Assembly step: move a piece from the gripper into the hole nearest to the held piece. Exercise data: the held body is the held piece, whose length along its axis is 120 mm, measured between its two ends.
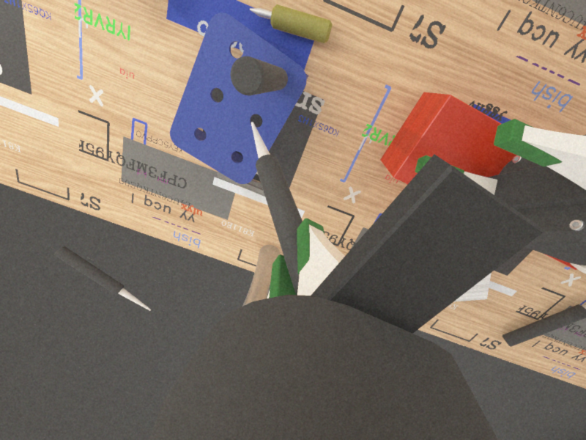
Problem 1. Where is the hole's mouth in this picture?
(256, 120)

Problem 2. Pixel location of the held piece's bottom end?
(252, 123)

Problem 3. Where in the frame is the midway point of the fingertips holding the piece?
(296, 246)

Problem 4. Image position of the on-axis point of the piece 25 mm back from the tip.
(260, 145)

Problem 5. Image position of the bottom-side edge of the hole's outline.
(256, 127)

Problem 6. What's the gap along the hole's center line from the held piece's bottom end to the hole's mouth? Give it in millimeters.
Hard to tell when looking along the axis: about 0 to 11 mm. A side view would settle it.

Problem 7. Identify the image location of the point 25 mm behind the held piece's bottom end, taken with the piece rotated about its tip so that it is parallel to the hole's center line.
(242, 129)

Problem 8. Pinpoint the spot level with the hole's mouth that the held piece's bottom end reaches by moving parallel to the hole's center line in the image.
(254, 121)

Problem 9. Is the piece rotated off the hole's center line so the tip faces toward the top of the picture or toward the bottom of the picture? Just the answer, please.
Up

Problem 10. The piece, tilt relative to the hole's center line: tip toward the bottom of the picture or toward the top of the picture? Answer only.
Up

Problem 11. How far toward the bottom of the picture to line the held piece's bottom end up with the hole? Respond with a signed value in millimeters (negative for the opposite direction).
-0.4
